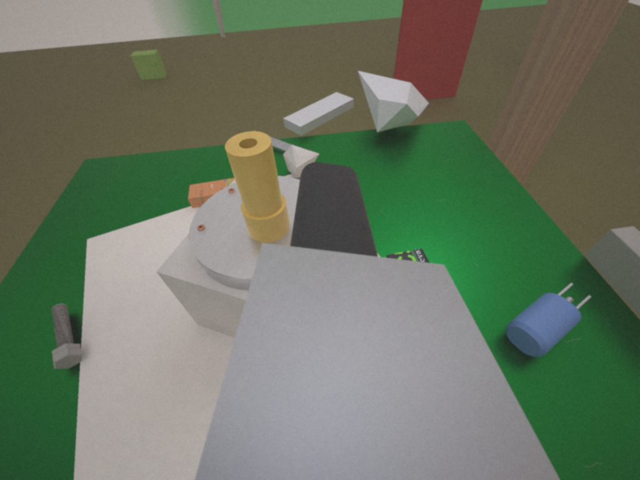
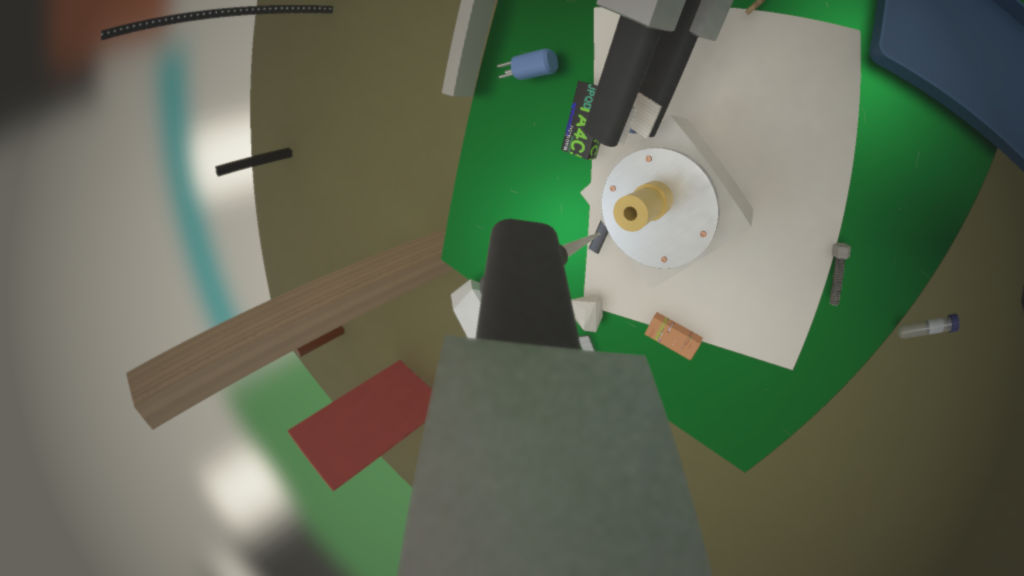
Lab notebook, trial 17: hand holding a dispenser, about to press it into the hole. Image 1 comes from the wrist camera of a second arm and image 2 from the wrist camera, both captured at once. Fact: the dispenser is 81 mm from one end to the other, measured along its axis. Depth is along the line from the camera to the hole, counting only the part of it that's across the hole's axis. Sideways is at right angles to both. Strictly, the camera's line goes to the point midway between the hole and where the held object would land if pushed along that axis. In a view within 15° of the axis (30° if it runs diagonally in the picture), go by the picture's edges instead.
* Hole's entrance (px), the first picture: (248, 143)
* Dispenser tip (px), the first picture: (223, 36)
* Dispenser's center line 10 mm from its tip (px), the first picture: (216, 3)
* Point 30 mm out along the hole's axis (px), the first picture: (231, 77)
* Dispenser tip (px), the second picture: (599, 233)
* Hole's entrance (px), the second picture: (630, 213)
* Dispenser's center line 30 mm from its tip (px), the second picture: (568, 249)
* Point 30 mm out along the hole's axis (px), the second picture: (611, 224)
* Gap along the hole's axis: 43.7 mm
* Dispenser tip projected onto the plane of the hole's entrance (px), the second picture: (628, 215)
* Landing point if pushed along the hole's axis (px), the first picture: (249, 141)

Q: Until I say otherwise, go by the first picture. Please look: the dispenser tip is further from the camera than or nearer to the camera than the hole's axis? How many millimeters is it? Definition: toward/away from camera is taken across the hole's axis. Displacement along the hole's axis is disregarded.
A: Further, 1.5 mm

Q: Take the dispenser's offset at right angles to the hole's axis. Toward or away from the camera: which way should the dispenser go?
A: Toward the camera

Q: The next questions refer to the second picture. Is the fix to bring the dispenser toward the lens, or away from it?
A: Toward the lens, 1.5 mm.

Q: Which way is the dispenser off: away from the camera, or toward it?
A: away

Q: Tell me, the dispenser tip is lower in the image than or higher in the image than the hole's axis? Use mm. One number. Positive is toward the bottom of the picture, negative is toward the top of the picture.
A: 0.6
